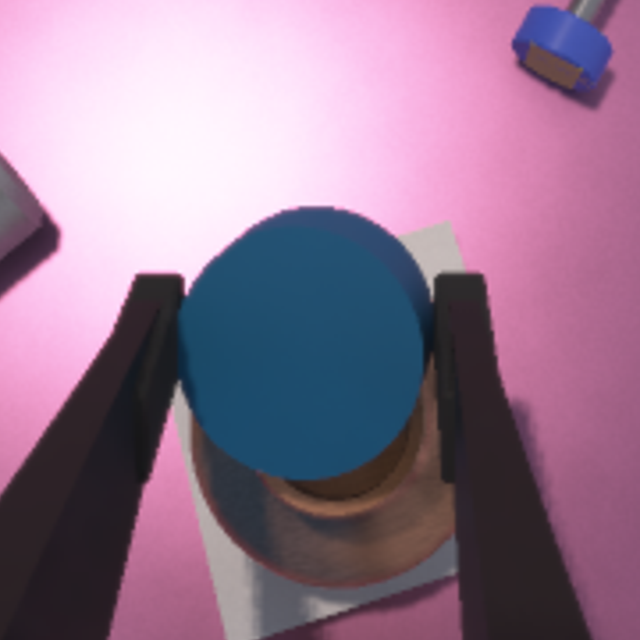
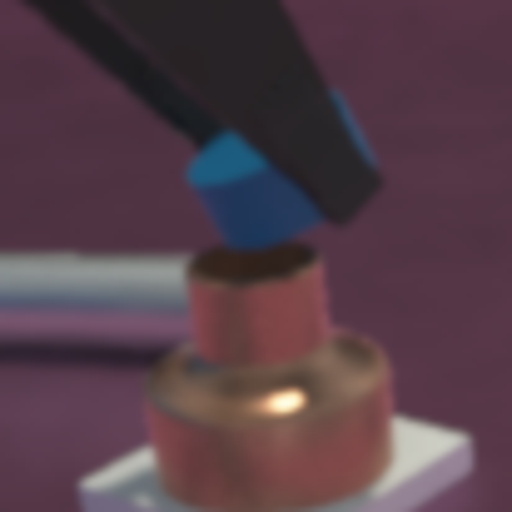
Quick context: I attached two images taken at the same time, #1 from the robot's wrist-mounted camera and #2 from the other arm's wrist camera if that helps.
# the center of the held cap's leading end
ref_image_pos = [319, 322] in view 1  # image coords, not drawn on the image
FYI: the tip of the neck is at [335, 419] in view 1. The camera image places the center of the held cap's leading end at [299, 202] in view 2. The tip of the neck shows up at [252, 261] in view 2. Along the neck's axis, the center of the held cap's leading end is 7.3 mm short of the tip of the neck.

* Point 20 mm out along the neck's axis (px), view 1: [328, 417]
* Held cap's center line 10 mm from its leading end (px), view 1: [303, 345]
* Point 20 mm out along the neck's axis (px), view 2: [238, 148]
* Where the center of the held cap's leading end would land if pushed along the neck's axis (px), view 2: [303, 242]
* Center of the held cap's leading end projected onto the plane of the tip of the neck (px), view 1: [322, 326]

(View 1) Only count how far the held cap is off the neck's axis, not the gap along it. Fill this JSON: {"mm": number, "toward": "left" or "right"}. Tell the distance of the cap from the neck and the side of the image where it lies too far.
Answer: {"mm": 1.9, "toward": "left"}

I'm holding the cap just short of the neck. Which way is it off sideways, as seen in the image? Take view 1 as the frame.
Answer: Left.

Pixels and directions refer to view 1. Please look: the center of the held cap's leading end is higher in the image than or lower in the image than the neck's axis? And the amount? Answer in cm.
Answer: Higher, 1.16 cm

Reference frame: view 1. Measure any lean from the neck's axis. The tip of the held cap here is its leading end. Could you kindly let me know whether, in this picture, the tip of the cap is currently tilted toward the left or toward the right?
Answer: The tip is tilted toward the right.

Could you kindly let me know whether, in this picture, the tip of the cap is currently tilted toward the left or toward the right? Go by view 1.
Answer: The tip is tilted toward the right.

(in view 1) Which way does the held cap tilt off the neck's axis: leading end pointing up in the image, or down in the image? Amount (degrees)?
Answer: Up, 20 degrees

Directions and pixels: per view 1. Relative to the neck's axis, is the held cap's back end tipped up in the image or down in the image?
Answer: Down

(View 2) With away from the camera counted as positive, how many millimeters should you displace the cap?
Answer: -7.2 mm
